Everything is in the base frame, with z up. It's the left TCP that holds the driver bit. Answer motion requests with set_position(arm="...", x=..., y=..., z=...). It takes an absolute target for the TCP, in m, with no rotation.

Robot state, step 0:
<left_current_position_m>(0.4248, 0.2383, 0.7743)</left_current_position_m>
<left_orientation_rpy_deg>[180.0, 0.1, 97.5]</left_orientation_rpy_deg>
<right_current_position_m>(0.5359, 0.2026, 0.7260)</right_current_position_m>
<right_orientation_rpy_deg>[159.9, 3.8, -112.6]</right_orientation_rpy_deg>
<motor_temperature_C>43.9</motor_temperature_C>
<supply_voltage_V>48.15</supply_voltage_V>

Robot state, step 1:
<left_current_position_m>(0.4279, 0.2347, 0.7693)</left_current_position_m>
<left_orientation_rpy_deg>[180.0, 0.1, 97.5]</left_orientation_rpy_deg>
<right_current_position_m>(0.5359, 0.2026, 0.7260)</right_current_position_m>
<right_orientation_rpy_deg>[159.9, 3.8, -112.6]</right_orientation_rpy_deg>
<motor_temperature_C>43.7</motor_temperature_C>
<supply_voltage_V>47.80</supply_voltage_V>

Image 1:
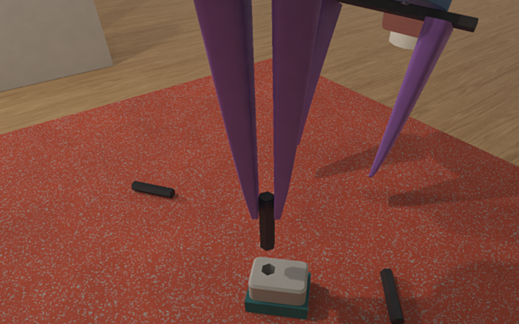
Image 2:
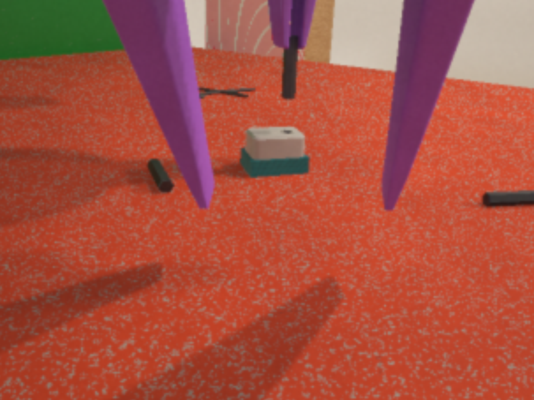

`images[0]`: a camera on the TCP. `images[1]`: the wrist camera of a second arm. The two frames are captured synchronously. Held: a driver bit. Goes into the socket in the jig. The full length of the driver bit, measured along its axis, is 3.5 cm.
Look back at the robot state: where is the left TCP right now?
(0.4279, 0.2347, 0.7693)
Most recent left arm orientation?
[180.0, 0.1, 97.5]
